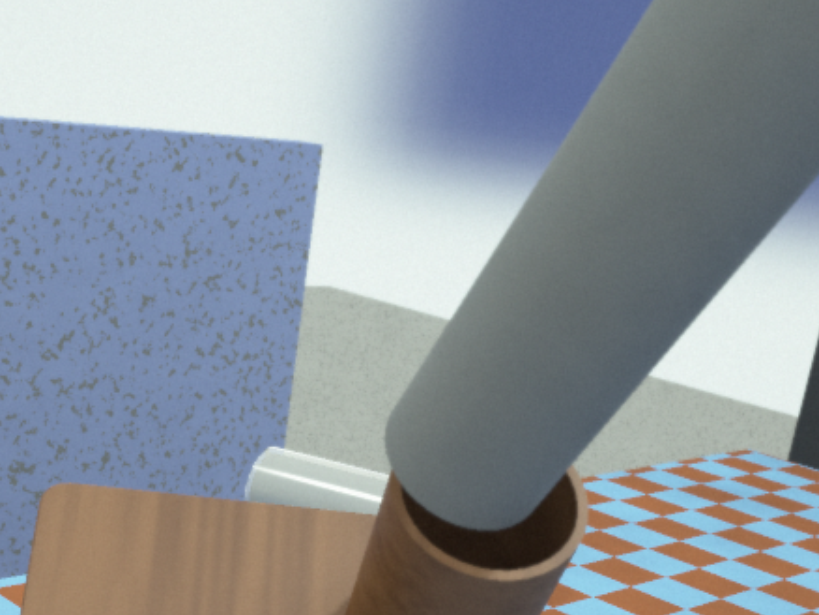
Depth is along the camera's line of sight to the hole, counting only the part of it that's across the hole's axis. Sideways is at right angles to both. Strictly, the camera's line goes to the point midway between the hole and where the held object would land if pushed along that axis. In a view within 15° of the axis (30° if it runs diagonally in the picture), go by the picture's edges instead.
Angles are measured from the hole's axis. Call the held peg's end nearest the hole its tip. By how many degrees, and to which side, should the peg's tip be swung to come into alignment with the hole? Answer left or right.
10 degrees, right

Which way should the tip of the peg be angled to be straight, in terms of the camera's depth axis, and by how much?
Away from the camera, 4°

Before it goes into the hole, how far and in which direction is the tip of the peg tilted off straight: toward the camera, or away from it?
4° toward the camera

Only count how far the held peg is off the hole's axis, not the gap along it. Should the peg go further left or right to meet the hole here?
right

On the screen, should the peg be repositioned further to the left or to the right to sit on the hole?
It should be repositioned further to the right.

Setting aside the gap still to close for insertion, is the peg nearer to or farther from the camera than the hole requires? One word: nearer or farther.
farther

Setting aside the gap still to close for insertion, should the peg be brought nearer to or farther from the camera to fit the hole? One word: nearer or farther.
nearer

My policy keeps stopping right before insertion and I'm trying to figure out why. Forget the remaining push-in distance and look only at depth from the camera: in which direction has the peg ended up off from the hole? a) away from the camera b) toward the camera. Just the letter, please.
a
